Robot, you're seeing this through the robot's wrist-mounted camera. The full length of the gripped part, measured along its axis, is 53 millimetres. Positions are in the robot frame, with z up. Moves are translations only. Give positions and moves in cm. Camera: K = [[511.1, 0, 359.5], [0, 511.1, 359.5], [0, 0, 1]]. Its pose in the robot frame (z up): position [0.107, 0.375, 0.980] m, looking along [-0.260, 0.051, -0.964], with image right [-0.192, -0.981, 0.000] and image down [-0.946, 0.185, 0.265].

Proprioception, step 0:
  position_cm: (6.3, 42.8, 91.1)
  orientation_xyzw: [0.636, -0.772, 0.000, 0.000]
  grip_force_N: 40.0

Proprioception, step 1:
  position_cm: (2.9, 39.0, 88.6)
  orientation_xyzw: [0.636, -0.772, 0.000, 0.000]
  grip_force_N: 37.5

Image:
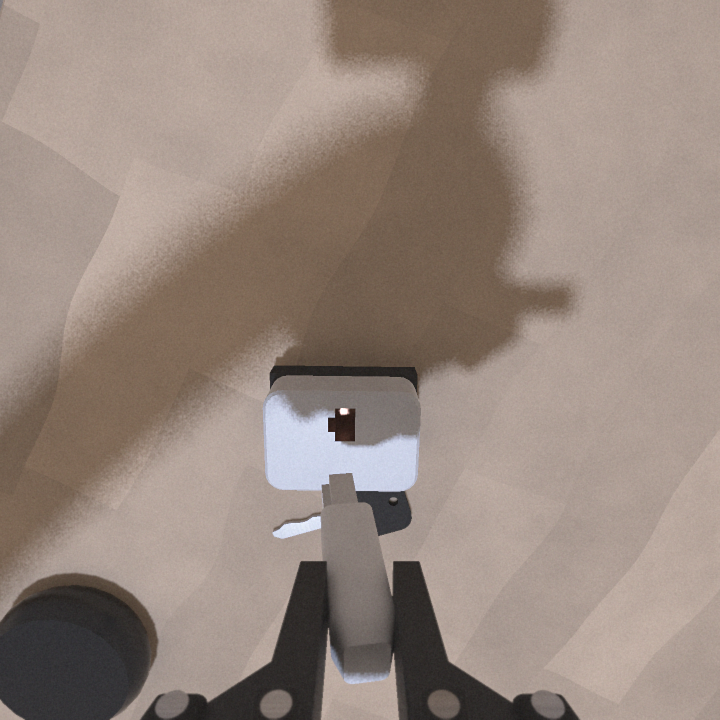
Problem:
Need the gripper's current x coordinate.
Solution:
2.9
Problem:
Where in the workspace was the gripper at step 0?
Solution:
(6.3, 42.8, 91.1)
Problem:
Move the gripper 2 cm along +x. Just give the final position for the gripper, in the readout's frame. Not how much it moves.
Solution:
(4.9, 39.0, 88.6)
